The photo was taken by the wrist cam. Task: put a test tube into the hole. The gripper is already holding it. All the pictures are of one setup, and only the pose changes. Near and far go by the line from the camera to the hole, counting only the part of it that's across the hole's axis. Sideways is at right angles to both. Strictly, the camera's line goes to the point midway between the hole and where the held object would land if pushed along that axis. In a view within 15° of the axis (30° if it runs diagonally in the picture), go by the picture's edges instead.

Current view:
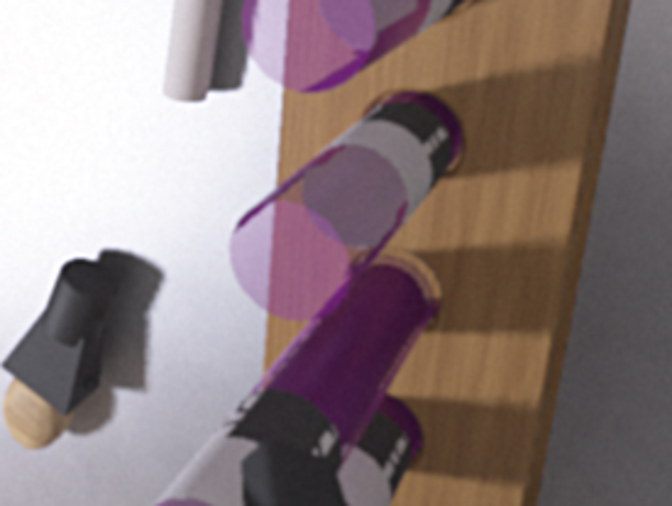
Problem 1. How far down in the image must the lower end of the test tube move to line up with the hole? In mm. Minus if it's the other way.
0.0
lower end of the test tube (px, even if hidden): (391, 293)
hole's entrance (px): (392, 293)
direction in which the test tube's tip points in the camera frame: [0.50, -0.27, 0.82]

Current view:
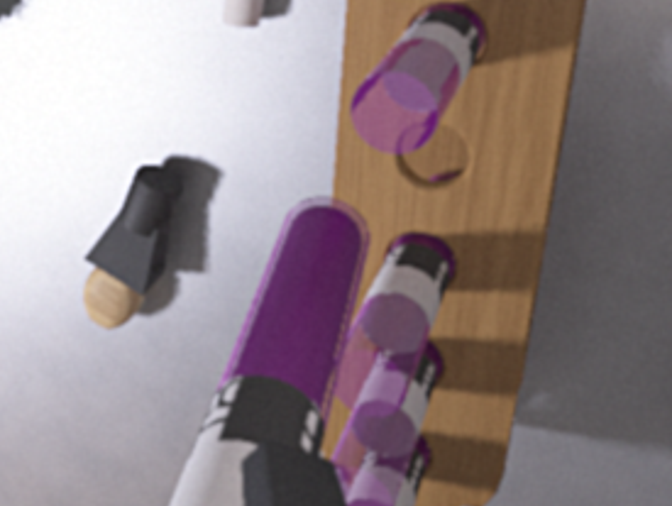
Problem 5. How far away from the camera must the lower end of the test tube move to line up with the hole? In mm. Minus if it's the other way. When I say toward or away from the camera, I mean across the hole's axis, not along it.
4.9
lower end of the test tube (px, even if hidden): (327, 231)
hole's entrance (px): (432, 156)
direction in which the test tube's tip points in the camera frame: [0.33, -0.43, 0.84]

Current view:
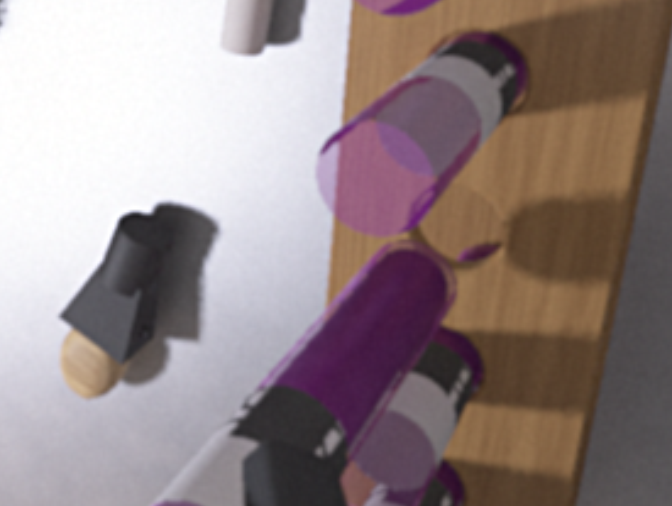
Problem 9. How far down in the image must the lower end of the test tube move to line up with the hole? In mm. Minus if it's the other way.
-3.5
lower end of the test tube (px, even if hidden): (414, 278)
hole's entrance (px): (455, 230)
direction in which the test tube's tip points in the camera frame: [0.55, -0.31, 0.78]
